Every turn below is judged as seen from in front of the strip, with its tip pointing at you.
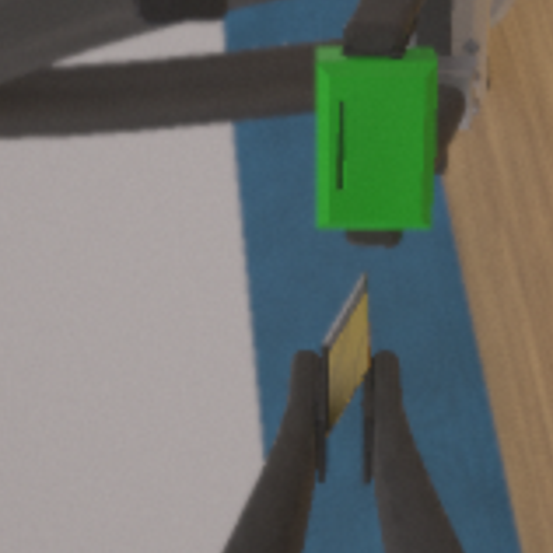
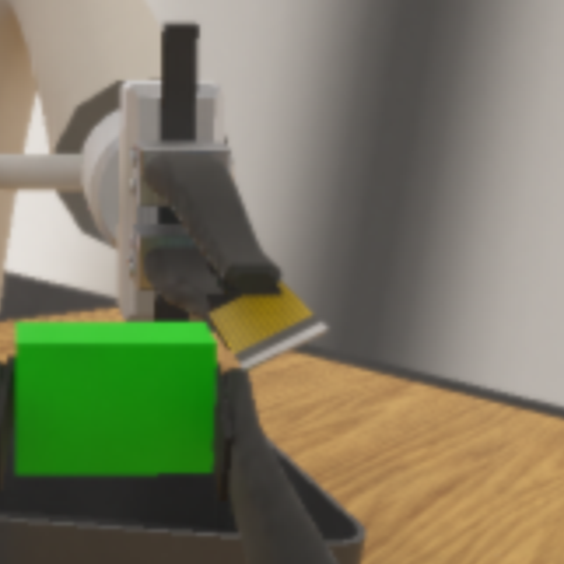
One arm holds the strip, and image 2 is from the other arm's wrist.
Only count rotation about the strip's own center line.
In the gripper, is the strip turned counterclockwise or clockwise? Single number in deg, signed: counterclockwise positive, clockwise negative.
28
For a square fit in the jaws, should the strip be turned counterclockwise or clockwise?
Clockwise
